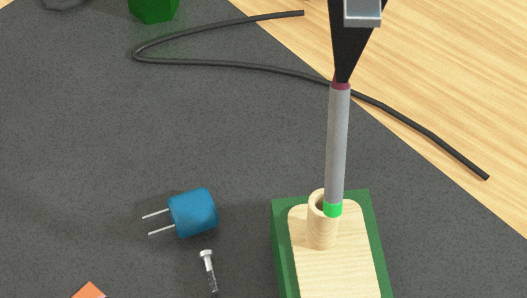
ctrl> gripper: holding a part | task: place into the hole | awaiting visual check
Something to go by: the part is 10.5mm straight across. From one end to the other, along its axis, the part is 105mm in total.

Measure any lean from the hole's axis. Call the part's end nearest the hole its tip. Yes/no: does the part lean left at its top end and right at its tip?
yes
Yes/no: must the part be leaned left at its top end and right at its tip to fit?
no
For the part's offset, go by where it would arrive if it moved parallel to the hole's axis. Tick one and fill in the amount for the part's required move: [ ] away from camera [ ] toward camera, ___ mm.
Away from camera, 12.8 mm
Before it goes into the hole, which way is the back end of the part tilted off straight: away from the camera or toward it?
The back end is tilted 22° away from the camera.
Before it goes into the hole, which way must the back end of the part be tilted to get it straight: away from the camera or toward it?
The back end must be tilted 22° toward the camera.
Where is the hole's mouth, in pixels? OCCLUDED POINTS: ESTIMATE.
(324, 202)
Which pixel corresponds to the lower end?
(332, 213)
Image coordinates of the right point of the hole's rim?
(335, 203)
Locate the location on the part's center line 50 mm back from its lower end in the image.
(336, 138)
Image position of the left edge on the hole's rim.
(314, 200)
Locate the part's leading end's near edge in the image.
(331, 217)
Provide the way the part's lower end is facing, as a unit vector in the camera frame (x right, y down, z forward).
[-0.01, 0.81, 0.58]
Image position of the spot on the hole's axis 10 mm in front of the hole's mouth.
(325, 193)
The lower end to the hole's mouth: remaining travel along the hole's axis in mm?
11.6 mm
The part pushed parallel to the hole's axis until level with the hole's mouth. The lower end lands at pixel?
(330, 223)
